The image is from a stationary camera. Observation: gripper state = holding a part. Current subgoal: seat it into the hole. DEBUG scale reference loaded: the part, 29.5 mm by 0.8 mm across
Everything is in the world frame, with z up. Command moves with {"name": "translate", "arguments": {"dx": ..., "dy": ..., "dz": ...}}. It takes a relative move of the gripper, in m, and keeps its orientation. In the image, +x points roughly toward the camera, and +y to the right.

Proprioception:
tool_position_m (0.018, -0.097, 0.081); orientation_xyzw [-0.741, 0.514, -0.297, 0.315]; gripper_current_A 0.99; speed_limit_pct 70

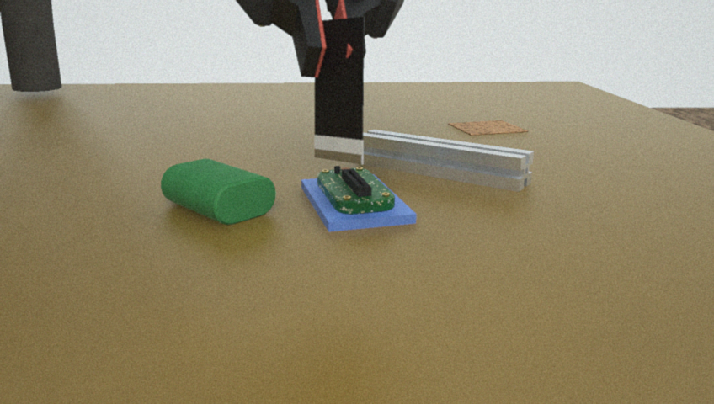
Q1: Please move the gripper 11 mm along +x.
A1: {"name": "translate", "arguments": {"dx": 0.011, "dy": 0.000, "dz": 0.000}}
